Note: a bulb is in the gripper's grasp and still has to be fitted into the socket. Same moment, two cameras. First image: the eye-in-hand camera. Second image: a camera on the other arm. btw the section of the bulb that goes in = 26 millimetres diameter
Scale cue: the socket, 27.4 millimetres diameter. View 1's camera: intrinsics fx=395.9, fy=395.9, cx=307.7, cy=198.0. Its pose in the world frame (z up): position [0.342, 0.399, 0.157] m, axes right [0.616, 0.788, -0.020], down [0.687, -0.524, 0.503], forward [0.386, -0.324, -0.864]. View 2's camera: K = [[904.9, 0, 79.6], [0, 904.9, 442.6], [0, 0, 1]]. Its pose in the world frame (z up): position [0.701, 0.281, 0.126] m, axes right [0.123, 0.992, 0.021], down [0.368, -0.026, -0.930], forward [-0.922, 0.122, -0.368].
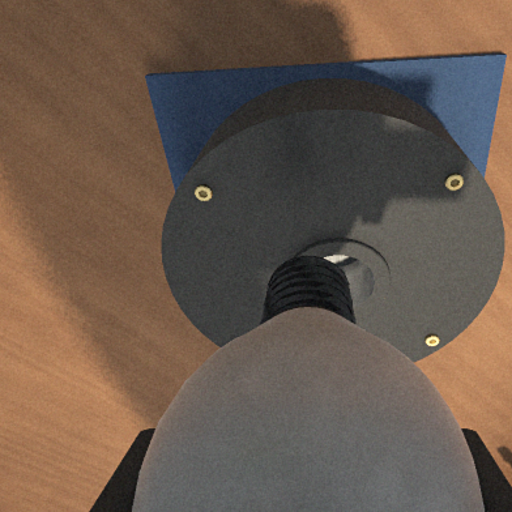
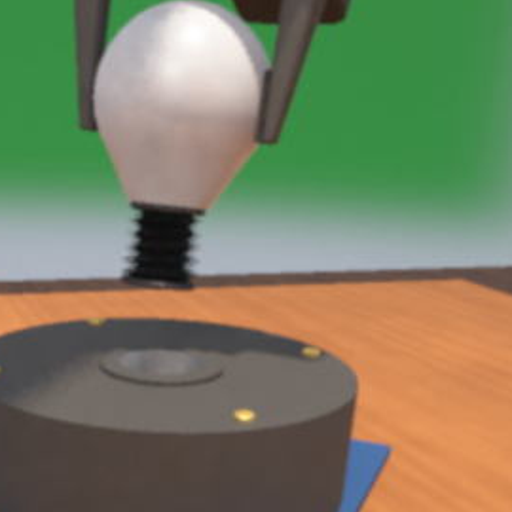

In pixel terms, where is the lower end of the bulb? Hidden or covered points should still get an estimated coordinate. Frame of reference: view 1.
(308, 289)
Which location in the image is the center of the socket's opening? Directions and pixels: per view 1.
(338, 284)
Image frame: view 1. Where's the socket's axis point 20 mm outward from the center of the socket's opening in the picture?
(340, 325)
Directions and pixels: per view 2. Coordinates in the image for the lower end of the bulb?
(157, 286)
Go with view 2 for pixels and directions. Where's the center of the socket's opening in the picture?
(161, 361)
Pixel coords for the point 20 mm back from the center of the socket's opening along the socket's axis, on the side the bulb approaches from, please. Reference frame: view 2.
(165, 300)
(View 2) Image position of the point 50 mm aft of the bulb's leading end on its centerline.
(178, 128)
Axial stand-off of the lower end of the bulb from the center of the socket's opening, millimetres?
20 mm
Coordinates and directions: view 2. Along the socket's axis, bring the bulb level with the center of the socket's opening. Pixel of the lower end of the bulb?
(154, 345)
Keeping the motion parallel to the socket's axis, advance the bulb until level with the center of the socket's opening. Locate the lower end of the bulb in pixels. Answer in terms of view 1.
(309, 249)
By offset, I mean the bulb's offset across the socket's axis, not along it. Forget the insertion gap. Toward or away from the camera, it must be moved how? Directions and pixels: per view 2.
Toward the camera
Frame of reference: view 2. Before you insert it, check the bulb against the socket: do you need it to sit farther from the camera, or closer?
Closer
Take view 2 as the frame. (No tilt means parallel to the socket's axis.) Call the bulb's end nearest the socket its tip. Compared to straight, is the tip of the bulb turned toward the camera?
Yes
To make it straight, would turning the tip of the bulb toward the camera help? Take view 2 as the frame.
No
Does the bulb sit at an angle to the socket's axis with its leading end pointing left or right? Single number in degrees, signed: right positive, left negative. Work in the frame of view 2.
-5
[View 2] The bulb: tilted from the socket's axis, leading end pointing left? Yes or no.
Yes
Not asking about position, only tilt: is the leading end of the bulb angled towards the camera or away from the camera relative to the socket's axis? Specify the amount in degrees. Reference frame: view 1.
Away, 9°
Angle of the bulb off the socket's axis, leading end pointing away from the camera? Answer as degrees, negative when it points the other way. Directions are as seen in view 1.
9
